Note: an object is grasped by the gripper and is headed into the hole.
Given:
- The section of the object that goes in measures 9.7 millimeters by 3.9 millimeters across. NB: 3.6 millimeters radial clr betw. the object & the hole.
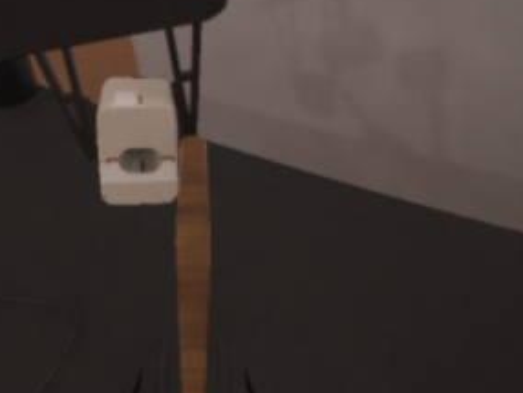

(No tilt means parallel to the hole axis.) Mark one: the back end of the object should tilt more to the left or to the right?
right

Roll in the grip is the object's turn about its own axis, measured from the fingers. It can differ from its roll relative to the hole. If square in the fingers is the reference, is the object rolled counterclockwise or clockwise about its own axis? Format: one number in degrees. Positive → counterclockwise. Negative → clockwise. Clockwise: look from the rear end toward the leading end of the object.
0

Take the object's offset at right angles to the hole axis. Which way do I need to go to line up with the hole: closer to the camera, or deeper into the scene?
Deeper into the scene.

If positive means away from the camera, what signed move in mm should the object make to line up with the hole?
+9.0 mm

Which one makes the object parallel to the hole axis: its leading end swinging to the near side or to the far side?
far side

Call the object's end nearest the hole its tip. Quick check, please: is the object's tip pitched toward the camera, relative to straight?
Yes
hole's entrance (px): [140, 161]
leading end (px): [193, 138]
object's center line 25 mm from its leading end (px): [193, 174]
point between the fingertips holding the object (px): [193, 339]
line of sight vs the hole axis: 23°
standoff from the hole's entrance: 7.3 mm
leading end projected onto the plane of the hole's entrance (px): [191, 132]
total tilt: 9°
